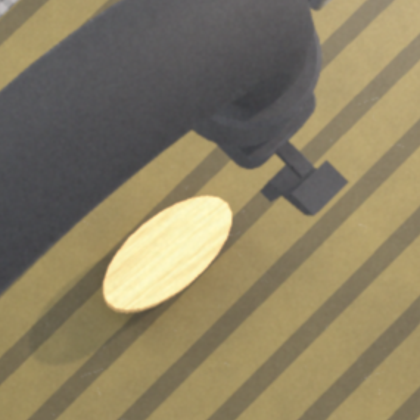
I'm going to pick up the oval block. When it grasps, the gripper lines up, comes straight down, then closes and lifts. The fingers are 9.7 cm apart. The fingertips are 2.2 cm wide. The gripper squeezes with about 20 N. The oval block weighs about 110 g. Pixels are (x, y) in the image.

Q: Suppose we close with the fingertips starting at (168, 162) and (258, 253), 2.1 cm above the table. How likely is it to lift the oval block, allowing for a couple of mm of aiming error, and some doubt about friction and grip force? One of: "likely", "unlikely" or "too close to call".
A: too close to call
